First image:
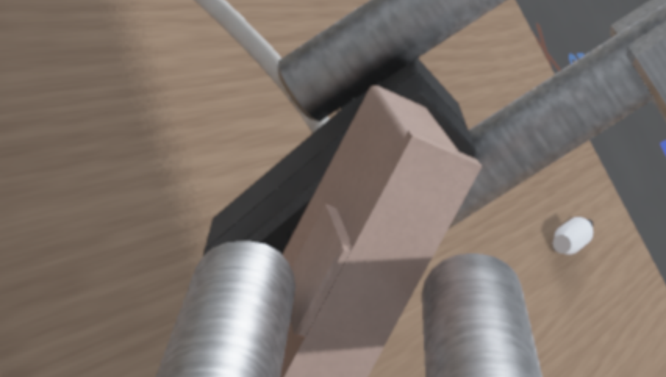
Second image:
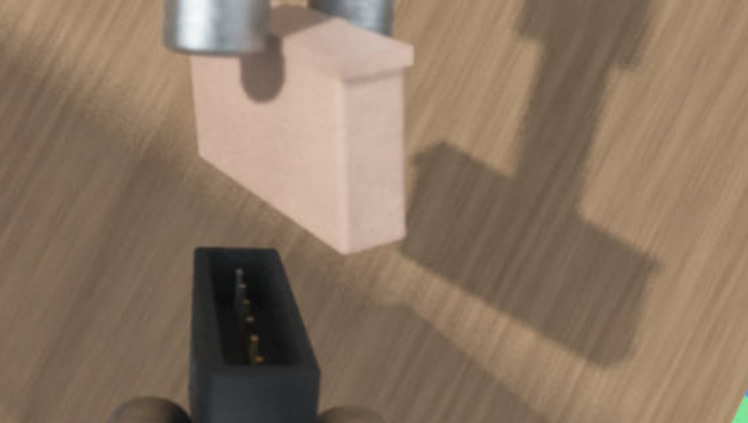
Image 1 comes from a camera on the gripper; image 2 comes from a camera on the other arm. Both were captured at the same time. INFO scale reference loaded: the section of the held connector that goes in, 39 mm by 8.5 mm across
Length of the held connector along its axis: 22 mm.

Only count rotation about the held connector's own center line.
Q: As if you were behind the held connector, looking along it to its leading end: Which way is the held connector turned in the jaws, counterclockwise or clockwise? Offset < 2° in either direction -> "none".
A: clockwise

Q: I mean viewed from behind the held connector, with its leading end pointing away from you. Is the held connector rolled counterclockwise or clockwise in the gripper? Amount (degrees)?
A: clockwise, 24°

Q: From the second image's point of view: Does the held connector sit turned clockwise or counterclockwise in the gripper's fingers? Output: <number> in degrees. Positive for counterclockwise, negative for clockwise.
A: -24

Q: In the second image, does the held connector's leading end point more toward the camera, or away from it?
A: away

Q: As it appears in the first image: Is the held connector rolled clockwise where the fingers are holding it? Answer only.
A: yes
